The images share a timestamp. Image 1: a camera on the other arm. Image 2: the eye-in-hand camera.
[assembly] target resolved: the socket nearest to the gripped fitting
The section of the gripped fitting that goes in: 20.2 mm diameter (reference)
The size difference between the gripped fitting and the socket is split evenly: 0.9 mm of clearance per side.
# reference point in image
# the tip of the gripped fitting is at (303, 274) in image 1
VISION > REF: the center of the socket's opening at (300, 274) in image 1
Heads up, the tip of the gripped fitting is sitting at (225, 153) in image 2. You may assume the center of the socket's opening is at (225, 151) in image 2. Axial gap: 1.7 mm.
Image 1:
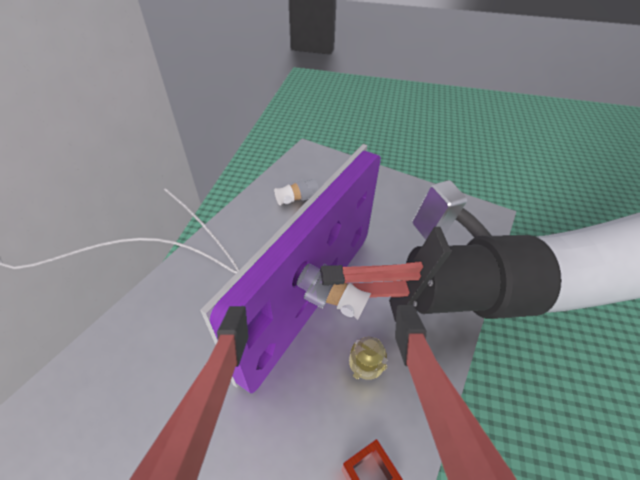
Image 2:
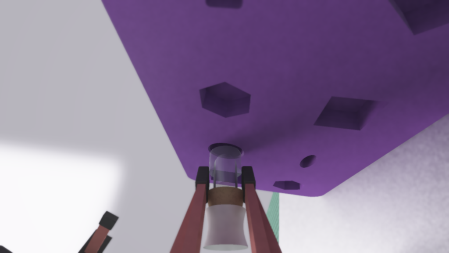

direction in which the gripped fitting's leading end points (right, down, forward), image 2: [0.00, -0.81, 0.59]
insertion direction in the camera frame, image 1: [-0.85, -0.40, 0.34]
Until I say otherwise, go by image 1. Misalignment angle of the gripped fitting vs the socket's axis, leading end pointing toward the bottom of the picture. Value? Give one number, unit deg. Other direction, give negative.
0.0
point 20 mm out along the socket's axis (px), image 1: (322, 285)
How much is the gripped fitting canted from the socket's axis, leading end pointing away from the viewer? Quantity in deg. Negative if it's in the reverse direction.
-9.8
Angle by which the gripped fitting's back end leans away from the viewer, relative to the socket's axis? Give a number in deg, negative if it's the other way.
+9.8
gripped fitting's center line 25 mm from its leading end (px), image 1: (330, 288)
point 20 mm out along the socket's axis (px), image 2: (221, 181)
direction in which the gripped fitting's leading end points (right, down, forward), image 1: [-0.88, -0.44, 0.18]
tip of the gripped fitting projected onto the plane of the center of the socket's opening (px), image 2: (225, 150)
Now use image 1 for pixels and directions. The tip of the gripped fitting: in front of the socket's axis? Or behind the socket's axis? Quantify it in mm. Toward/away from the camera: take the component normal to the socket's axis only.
0.2 mm behind
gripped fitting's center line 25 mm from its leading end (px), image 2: (225, 191)
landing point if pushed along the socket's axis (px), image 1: (301, 273)
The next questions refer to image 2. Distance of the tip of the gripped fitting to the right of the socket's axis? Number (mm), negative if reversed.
-0.2
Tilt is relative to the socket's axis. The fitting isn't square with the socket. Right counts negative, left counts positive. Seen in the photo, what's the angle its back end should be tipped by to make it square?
7.9°
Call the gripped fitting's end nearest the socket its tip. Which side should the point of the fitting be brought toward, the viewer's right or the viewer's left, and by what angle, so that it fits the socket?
The viewer's right, 7.9°
